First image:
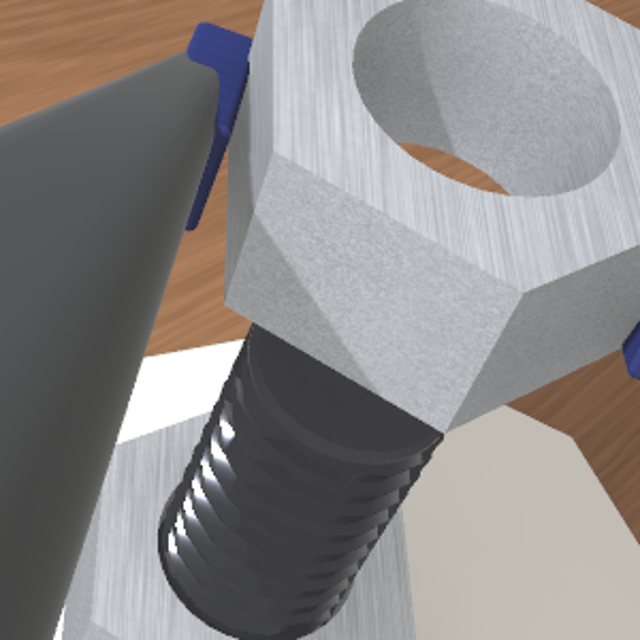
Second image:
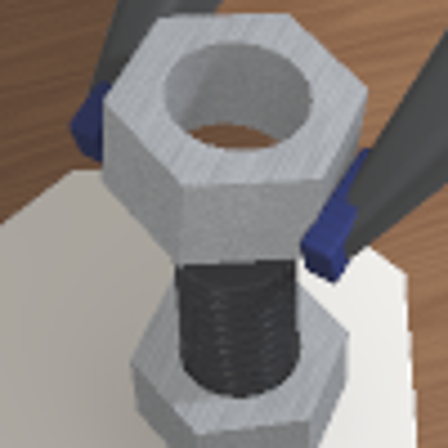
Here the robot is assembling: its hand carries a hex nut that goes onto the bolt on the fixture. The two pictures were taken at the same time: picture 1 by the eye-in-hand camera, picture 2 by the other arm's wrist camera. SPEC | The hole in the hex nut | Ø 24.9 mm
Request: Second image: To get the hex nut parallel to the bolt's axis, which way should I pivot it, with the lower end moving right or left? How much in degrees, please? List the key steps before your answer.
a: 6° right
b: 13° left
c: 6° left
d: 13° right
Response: Lower end at x=228, y=176
20 mm back along its center line: x=237, y=96
If it were straight, that would be at x=225, y=99
The difference has a component of 12.2 px right
At about 6.06 px/mm, that's 12.2 / 6.06 = 2.0 mm
Its top leans asin(2.0 / 20) = 6° that way, so its lower end points left
=> a

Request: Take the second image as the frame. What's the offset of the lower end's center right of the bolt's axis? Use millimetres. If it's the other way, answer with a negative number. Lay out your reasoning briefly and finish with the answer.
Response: Lower end at x=228, y=176, bolt at x=234, y=238
Gap along the axis ≈ 19.1 mm
Pushed straight on, it lands at x=231, y=242
Its miss has a component of 3.3 px left
Scale that way ≈ 5.45 px/mm
Offset = 3.3 / 5.45 = 0.6 mm
=> -0.6

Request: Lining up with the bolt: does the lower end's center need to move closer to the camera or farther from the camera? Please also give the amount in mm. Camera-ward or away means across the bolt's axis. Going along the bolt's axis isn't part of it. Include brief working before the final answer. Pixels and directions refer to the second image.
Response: The second image: lower end at x=228, y=176, bolt at x=234, y=238
The first image: lower end at x=422, y=235, bolt at x=356, y=363
Let g be the gap along the axis, d the offset away from the second image's camera, and s the offset to the right in the second image
s ≈ -0.6 mm
In the second image it looks 10.8 mm out along the axis: 0.6 g + 0.8 d = 10.8
In the first image it looks 13.7 mm out along the axis: 0.68 g - 0.47 d - 0.56 s = 13.7
Solving: g = 19.1 mm, d = -0.8 mm
=> 0.8 mm farther

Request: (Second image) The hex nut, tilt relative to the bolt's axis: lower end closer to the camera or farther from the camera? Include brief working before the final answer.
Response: If it were straight, the hex nut would be seen about 39° from end-on
It's seen about 41° from end-on
Its top leans 41 - 39 = 2° farther from the camera, so its lower end points closer to the camera
=> closer
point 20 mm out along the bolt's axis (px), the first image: x=424, y=236
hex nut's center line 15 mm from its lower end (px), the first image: x=470, y=131
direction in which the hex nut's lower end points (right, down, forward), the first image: [-0.31, 0.70, 0.64]
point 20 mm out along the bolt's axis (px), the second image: x=231, y=168
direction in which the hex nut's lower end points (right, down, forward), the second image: [-0.15, 0.61, 0.78]
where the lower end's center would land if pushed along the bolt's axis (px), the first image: x=357, y=356

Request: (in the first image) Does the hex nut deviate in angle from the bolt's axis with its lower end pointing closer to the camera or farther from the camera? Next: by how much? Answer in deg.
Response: 6° farther

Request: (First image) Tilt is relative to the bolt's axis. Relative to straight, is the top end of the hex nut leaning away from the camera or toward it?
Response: It leans 6 degrees toward the camera.
